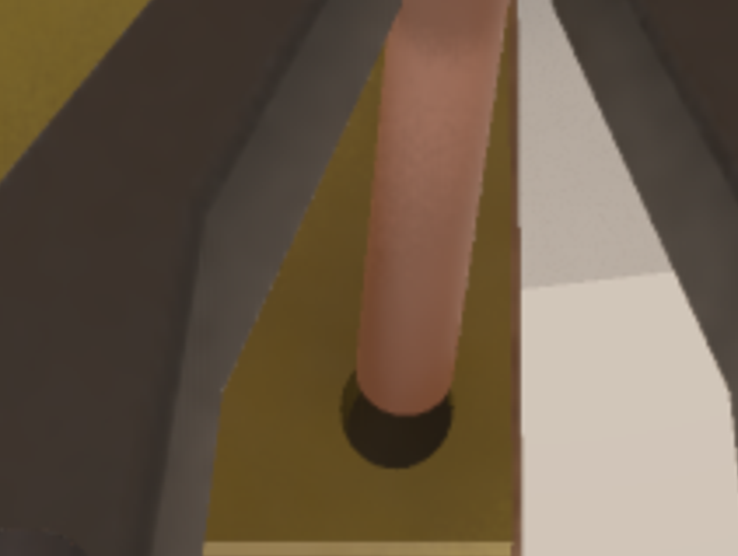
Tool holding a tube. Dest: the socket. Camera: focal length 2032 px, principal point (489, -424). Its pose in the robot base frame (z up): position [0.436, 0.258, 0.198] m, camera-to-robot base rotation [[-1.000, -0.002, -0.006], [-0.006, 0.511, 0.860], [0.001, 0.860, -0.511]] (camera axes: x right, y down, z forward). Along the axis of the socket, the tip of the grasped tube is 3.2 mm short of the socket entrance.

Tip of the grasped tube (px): (404, 368)
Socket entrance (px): (396, 407)
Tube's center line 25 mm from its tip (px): (422, 224)
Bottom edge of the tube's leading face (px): (404, 414)
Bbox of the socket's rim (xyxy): [340, 348, 453, 468]
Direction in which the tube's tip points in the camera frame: [-0.09, 0.78, 0.61]
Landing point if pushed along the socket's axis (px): (405, 374)
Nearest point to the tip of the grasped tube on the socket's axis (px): (395, 402)
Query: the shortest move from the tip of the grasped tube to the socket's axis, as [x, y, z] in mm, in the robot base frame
[0.8, 0.0, 3.2]
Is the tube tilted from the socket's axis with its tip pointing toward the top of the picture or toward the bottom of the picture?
Down
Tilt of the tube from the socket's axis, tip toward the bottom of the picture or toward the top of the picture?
Down
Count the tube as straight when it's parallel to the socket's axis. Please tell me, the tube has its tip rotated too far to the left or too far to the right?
Too far to the left.
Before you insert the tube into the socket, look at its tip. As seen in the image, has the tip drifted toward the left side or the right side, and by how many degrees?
The left side, 4.9 degrees
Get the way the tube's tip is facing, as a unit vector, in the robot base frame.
[0.09, 0.93, 0.36]
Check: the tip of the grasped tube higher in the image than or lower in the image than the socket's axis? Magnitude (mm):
3.2 mm higher
